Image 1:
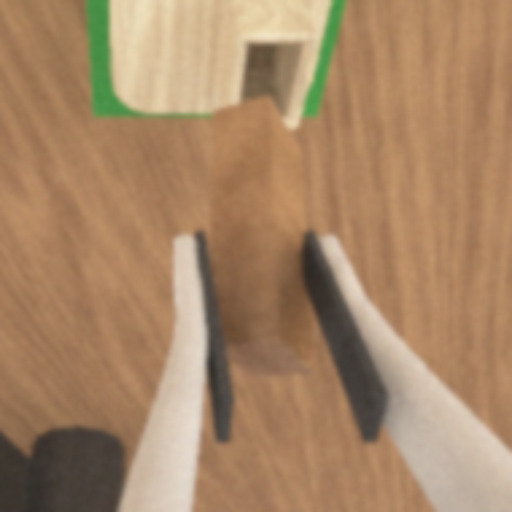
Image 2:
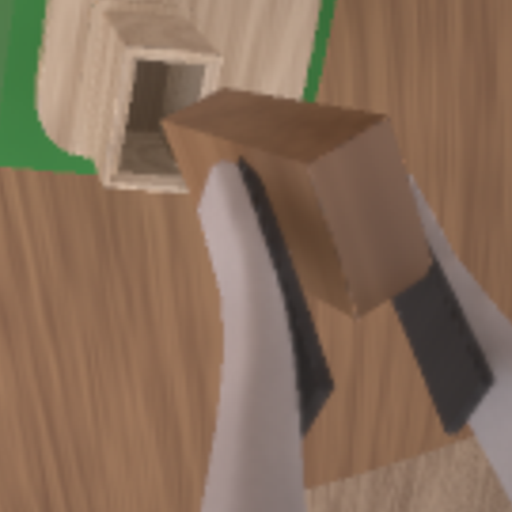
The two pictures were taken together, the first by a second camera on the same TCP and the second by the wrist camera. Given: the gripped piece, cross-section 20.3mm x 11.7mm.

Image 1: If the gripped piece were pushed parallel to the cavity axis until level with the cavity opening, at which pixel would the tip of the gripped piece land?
(248, 85)
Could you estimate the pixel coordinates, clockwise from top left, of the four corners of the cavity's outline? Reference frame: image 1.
(248, 45), (305, 45), (289, 121), (237, 121)
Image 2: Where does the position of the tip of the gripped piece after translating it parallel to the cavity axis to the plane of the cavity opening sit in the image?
(189, 124)
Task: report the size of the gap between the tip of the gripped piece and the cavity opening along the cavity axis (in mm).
16.0 mm
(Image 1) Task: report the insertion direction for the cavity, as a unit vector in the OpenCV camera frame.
[0.00, -0.67, 0.74]
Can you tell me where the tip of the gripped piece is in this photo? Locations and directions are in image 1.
(258, 129)
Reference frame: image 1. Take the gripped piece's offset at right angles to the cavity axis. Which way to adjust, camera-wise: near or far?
Far.
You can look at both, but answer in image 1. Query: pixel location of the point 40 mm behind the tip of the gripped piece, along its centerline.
(263, 316)
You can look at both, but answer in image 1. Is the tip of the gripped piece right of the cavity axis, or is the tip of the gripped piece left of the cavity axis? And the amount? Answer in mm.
left, 4.6 mm
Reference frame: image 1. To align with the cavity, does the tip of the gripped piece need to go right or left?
right
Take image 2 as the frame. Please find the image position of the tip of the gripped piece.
(214, 161)
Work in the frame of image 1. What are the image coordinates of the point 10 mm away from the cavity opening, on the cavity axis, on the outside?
(277, 112)
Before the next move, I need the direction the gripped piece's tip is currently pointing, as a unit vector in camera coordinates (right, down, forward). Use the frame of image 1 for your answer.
[0.09, -0.84, 0.53]
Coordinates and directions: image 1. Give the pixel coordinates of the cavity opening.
(269, 85)
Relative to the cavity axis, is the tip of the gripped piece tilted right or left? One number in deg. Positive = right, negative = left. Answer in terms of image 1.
+10
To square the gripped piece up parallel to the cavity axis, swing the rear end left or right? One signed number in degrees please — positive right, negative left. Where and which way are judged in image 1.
+10
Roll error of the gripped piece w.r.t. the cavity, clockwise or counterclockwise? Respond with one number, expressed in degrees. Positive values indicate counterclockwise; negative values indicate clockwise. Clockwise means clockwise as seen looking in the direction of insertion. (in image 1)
+29
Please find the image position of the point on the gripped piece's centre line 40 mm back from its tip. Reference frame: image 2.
(342, 208)
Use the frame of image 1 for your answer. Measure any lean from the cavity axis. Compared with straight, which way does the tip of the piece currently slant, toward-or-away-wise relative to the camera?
Toward the camera
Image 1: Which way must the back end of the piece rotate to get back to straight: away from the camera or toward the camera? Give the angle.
Toward the camera, 13°
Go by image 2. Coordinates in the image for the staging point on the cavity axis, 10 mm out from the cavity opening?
(176, 144)
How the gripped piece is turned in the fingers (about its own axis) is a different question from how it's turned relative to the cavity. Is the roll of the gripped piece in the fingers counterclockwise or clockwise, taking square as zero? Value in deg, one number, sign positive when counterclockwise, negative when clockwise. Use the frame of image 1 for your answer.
+30
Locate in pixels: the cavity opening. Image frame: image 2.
(163, 122)
